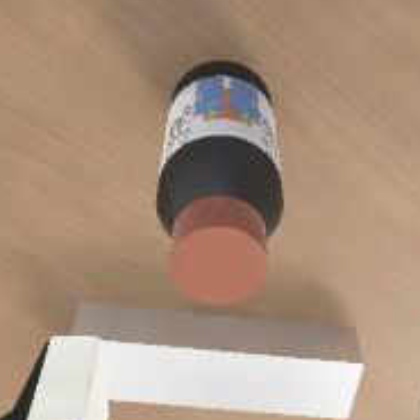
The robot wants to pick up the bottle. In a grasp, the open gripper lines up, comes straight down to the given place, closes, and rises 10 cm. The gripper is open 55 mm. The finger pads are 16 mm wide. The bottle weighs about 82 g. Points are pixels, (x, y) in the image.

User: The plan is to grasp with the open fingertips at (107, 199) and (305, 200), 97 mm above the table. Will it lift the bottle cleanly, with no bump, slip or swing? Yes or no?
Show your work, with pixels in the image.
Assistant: Way in: clear.
The fingers overlap it by 6 mm from their tips.
They only catch its edge, so the first finger pushes it aside.
Answer: No
